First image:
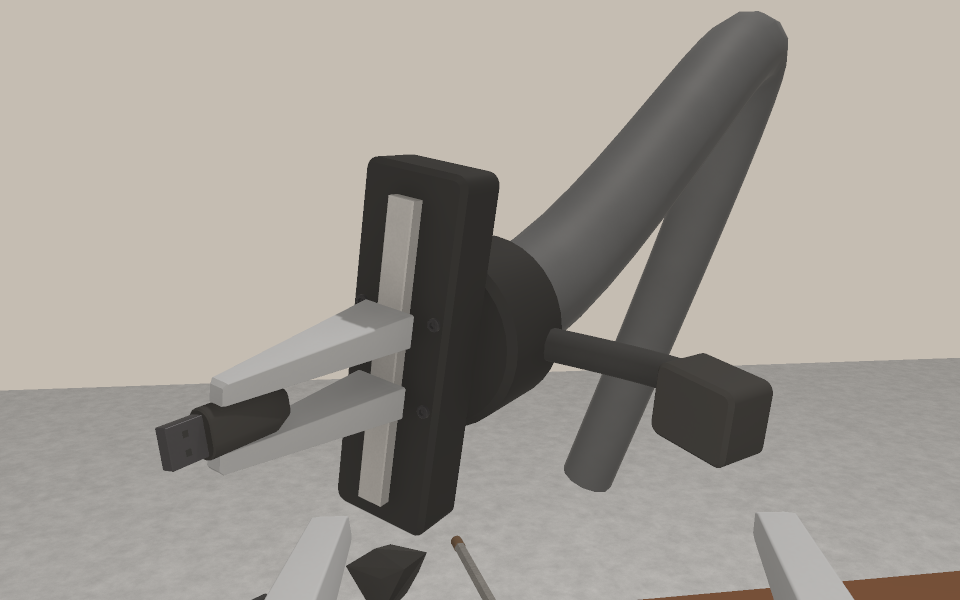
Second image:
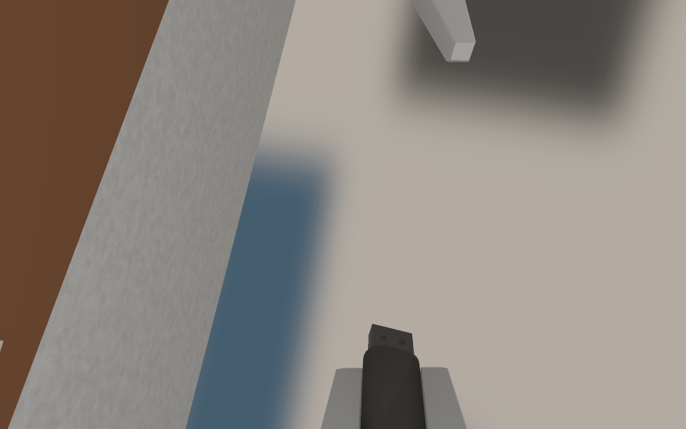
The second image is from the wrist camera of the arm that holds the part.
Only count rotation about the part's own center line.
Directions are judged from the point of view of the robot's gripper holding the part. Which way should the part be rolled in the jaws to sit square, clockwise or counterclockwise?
counterclockwise
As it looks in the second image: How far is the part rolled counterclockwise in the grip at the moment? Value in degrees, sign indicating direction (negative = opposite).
-18
